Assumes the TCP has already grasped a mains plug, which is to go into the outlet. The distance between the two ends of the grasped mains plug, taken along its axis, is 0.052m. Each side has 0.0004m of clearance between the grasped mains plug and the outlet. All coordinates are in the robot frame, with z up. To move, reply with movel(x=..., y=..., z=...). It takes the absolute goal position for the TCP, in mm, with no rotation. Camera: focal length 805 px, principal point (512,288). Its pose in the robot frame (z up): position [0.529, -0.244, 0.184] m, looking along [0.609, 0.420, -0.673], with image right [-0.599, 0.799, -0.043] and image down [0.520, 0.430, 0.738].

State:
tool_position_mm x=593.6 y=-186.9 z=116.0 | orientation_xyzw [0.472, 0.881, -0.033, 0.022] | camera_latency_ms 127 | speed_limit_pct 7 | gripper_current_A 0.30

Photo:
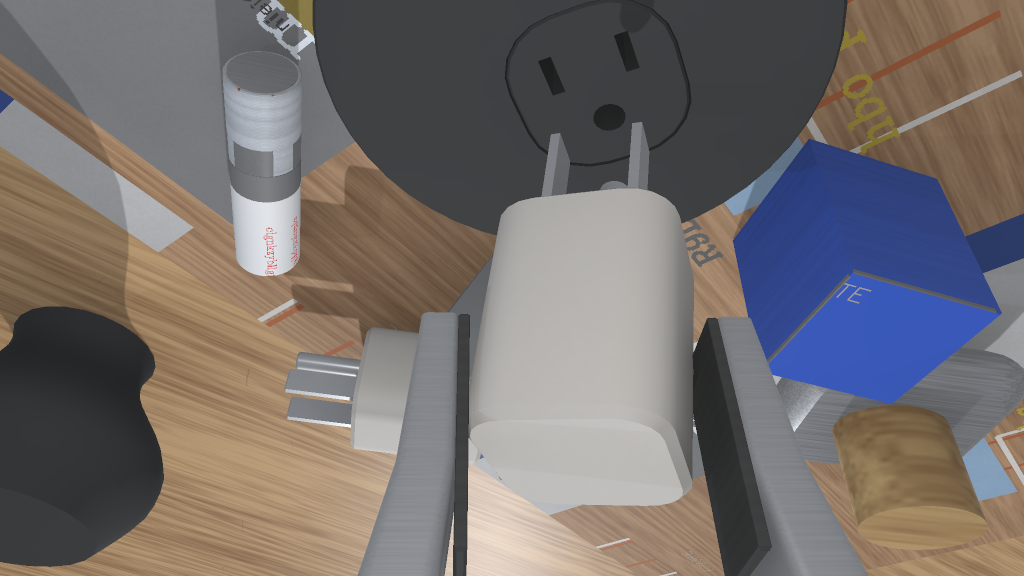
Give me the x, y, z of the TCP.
x=593.6 y=-186.9 z=116.0
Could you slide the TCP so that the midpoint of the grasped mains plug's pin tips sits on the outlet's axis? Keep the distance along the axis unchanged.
movel(x=589.9, y=-191.5, z=116.0)
